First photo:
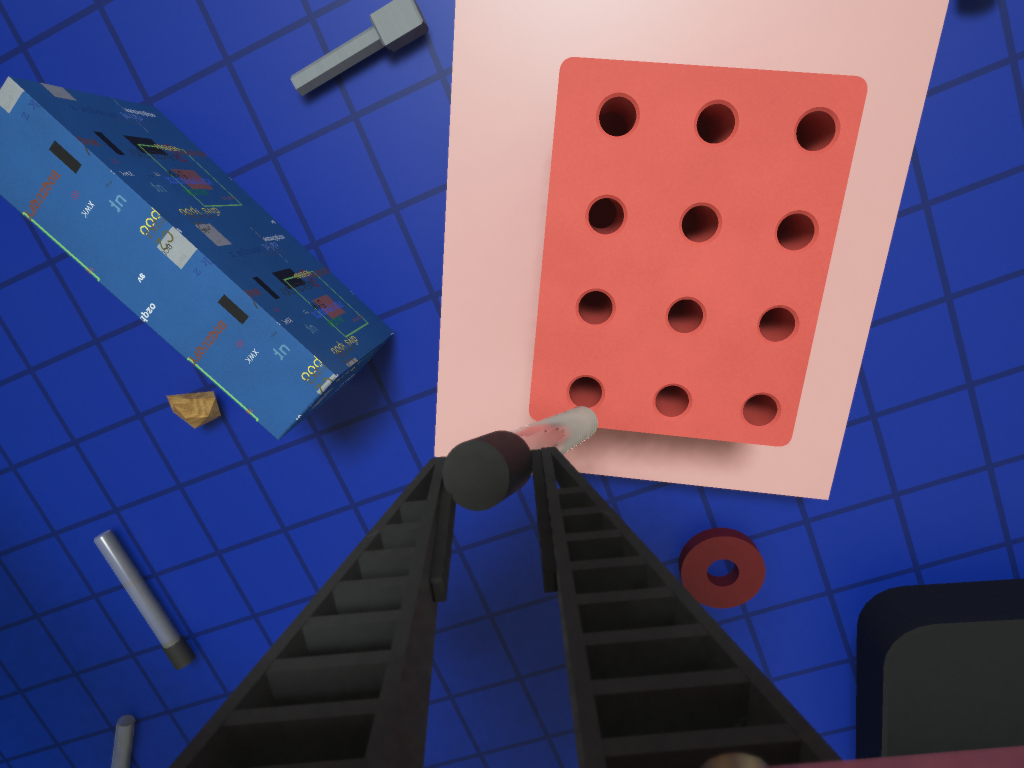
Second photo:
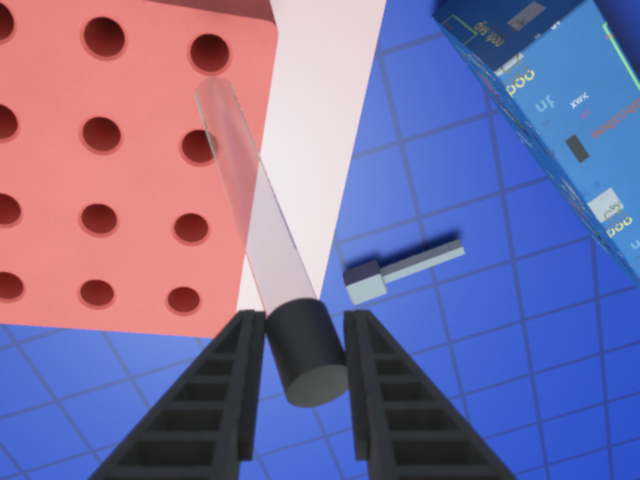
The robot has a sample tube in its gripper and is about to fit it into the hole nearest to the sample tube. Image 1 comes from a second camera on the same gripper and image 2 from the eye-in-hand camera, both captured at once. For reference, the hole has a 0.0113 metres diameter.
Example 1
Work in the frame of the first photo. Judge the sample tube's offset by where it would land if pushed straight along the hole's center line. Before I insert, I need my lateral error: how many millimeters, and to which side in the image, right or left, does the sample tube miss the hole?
1.5 mm, left

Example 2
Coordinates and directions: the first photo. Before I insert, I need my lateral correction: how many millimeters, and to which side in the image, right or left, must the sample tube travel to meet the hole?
1.5 mm, right

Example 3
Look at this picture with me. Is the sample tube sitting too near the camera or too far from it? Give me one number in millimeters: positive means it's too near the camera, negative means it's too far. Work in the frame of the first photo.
+0.8 mm

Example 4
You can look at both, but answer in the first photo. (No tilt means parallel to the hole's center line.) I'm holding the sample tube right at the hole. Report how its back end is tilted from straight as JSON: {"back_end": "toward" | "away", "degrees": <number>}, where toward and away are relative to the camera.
{"back_end": "toward", "degrees": 14}

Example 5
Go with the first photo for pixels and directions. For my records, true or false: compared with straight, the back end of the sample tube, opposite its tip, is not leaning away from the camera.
True

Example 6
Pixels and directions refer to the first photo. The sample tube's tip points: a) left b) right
b

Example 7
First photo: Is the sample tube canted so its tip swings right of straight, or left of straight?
Right

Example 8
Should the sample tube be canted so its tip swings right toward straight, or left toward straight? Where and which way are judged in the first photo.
Left
